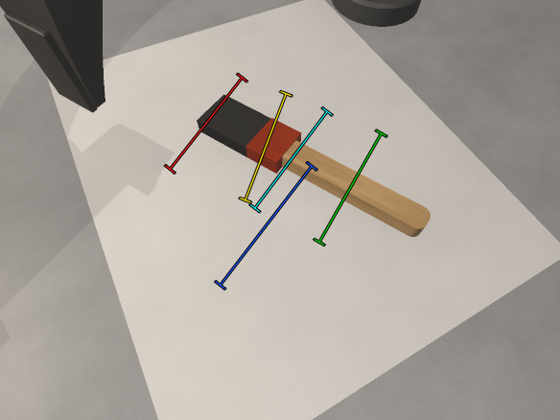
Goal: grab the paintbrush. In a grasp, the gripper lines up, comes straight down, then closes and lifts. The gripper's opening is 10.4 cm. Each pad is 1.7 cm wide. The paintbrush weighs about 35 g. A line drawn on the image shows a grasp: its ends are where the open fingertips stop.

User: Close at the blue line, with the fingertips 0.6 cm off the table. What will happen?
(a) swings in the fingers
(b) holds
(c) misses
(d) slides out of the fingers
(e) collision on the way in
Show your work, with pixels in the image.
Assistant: Open fingertips: (220, 285) and (311, 166)
Way in: a finger hits the paintbrush at (302, 156).
Answer: e
